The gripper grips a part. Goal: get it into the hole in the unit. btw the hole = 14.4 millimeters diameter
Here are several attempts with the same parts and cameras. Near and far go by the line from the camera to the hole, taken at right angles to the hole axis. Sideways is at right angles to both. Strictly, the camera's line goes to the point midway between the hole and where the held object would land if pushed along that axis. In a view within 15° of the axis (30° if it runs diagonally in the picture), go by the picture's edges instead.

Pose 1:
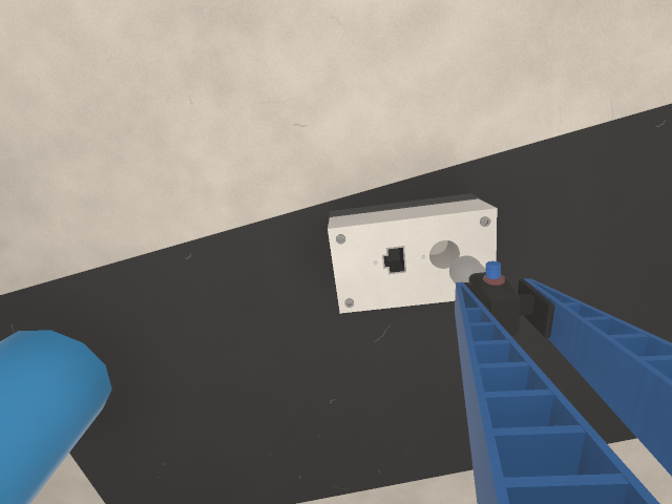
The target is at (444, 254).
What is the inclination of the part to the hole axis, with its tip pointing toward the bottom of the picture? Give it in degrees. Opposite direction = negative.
-1
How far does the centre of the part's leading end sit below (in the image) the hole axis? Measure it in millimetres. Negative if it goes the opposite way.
+1.7

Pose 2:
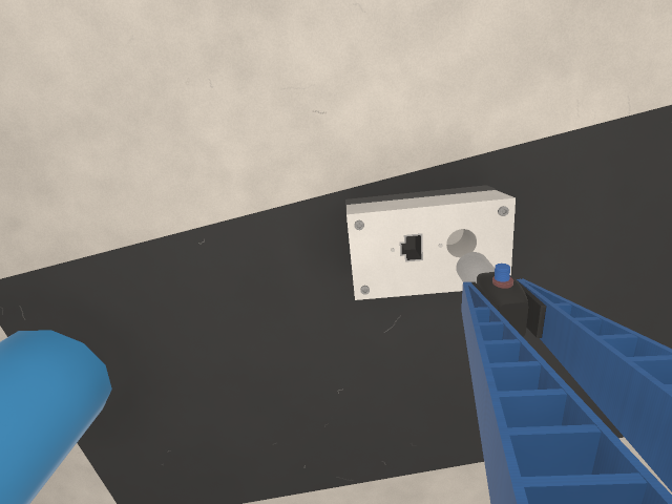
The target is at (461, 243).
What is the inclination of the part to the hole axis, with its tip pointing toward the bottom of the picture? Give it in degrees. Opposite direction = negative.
-5
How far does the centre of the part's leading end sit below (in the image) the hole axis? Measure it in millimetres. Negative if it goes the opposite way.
+4.5

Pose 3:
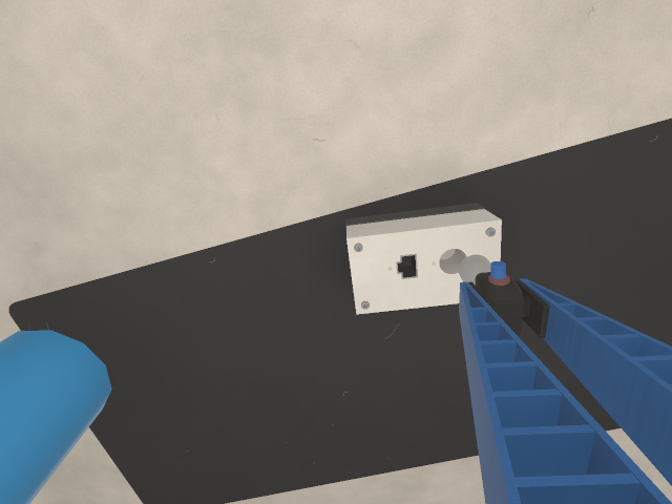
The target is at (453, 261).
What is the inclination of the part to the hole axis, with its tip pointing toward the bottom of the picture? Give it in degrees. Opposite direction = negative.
-1
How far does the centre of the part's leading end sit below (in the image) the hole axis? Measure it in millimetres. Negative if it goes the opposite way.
-8.2

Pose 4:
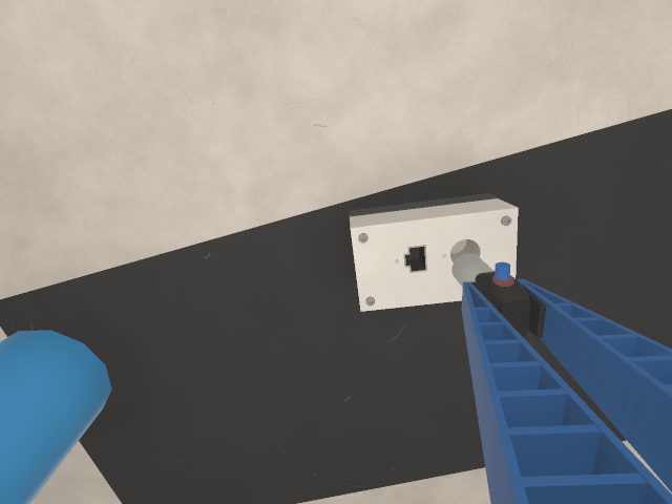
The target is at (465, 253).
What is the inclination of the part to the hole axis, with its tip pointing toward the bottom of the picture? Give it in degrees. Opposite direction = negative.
-3
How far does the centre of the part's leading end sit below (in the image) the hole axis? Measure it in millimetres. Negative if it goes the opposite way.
+0.5

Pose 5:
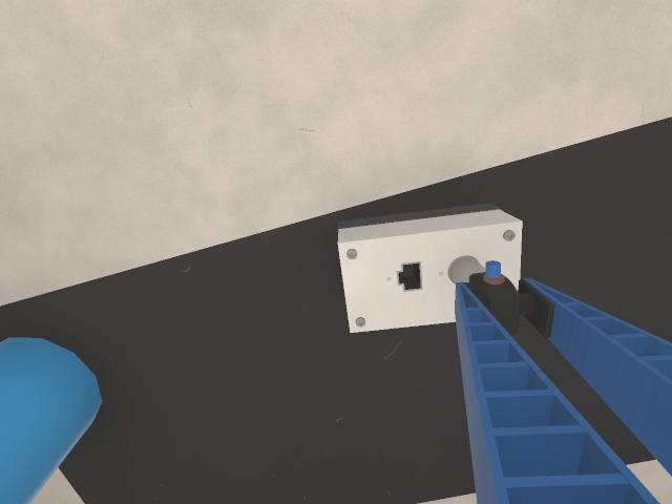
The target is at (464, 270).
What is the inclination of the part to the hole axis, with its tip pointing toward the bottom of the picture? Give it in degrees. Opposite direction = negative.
0
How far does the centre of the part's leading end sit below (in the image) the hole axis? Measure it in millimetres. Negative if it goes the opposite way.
-0.3

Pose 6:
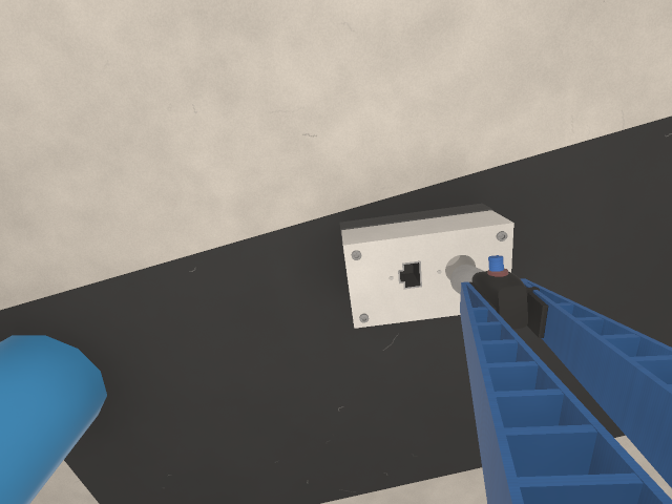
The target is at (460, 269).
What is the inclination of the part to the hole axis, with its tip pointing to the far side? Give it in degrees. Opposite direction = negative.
+9
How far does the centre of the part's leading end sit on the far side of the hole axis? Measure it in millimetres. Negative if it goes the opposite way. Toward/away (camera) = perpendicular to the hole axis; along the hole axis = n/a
-1.5

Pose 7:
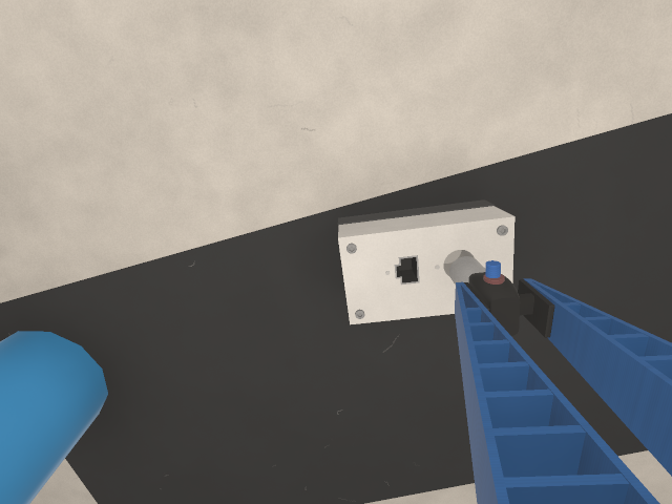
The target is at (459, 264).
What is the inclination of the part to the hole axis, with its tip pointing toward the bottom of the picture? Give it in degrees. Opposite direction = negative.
0
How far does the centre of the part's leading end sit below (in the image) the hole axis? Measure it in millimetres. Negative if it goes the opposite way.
0.0

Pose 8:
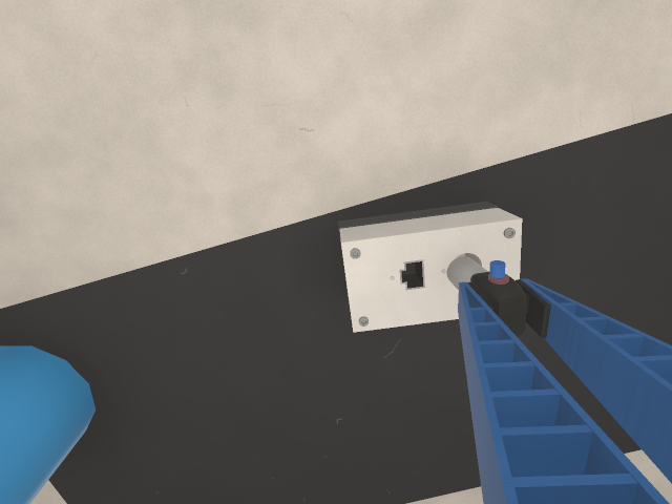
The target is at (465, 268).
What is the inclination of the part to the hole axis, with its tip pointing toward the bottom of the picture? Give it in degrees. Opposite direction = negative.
0
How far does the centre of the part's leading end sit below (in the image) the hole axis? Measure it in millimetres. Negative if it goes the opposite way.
+0.1
